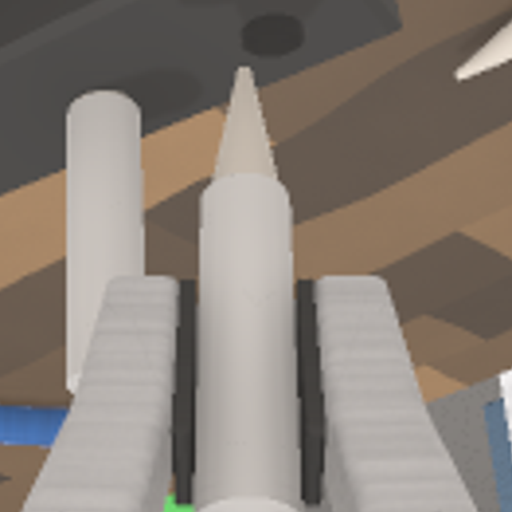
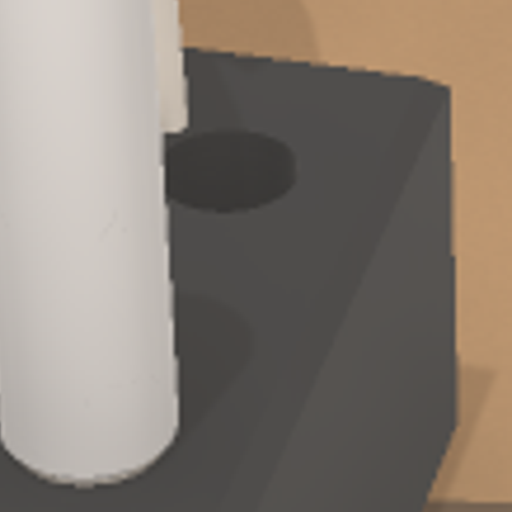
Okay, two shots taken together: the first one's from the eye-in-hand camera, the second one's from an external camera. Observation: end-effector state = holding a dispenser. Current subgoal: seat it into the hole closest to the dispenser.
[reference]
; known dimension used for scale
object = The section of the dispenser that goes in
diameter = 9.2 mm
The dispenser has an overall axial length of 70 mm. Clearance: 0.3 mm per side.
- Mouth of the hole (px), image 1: (272, 36)
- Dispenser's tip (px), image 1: (244, 70)
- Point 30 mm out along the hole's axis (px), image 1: (293, 218)
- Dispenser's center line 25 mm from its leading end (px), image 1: (245, 204)
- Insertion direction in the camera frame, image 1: [-0.07, -0.81, 0.59]
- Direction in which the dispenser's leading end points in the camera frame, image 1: [0.00, -0.68, 0.73]
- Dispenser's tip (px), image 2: (174, 126)
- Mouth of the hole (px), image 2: (227, 170)
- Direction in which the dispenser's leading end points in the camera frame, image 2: [0.25, 0.89, 0.37]
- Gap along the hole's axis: 5.8 mm
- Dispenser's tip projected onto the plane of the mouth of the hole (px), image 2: (179, 199)
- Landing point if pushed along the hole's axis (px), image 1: (241, 38)

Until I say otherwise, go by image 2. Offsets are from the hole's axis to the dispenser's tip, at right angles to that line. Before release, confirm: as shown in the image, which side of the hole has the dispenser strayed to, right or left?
Left

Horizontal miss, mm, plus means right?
-3.3 mm

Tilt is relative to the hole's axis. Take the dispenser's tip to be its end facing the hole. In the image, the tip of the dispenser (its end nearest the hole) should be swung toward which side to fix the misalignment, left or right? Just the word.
left

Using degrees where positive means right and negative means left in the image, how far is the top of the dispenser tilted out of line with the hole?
-10°

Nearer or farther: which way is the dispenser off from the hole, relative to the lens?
Nearer

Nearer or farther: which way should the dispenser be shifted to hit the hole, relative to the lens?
Farther

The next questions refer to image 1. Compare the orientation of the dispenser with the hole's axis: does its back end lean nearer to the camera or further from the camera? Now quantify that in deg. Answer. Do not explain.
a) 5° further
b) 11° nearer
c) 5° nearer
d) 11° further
b
